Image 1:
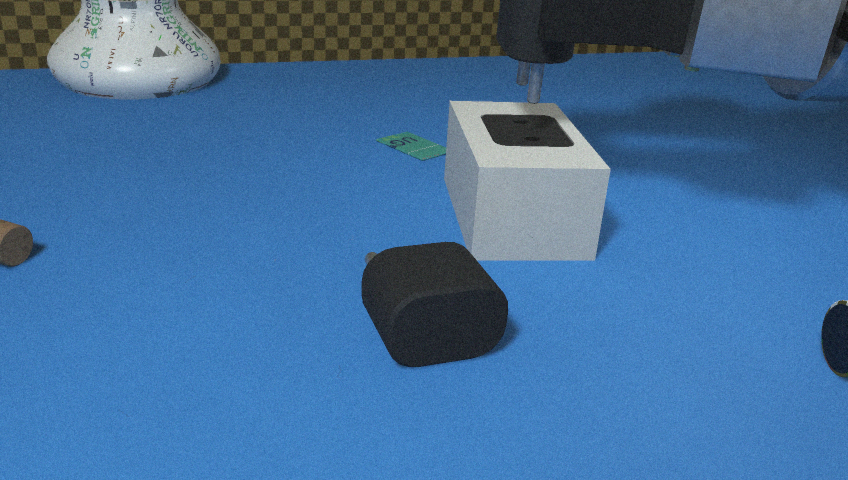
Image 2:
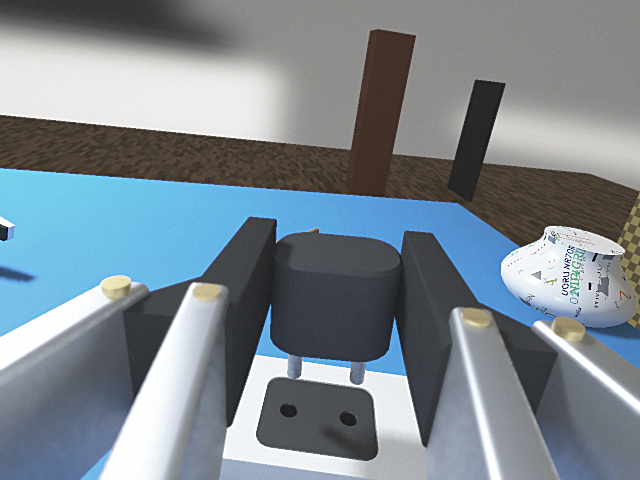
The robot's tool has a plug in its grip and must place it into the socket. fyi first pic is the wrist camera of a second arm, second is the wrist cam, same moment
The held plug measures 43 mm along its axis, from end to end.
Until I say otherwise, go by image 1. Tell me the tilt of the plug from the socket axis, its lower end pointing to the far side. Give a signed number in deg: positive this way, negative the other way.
3.1
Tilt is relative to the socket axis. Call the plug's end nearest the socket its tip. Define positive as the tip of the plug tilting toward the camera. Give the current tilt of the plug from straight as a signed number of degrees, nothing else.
-3.1
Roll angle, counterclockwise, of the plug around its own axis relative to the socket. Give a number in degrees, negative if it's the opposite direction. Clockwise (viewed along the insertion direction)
0.0
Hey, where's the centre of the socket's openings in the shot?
(525, 129)
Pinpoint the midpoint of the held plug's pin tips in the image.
(527, 92)
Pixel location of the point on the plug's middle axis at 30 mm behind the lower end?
(538, 8)
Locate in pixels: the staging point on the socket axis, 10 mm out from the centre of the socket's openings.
(528, 103)
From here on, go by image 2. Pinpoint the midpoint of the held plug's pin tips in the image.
(325, 378)
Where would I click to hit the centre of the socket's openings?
(319, 414)
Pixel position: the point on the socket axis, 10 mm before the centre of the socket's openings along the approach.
(323, 389)
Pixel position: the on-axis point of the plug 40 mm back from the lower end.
(337, 260)
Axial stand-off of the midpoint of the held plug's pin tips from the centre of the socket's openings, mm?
14 mm
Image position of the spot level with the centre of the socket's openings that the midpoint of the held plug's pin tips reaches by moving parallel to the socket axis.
(319, 411)
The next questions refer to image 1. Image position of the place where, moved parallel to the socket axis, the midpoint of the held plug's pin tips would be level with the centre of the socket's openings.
(523, 129)
